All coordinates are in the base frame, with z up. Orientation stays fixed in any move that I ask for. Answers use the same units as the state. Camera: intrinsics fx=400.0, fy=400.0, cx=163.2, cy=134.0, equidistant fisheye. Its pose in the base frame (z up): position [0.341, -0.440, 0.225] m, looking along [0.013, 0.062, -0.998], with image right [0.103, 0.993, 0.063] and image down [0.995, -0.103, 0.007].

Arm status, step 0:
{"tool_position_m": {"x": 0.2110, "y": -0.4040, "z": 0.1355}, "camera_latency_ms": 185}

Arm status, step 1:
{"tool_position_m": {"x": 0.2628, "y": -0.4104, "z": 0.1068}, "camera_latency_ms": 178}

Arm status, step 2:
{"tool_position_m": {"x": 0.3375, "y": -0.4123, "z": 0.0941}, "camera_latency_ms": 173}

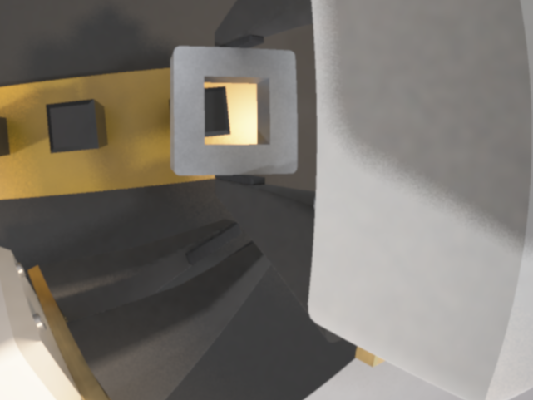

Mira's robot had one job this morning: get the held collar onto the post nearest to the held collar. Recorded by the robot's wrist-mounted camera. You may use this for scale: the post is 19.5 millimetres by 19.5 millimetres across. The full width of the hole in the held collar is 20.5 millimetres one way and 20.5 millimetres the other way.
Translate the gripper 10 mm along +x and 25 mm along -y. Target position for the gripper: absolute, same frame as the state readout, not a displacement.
{"x": 0.3475, "y": -0.4373, "z": 0.0941}
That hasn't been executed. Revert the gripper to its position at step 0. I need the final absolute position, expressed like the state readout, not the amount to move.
{"x": 0.2110, "y": -0.4040, "z": 0.1355}
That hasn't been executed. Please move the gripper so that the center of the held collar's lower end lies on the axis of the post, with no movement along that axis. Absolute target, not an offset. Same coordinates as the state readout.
{"x": 0.3357, "y": -0.4161, "z": 0.0941}
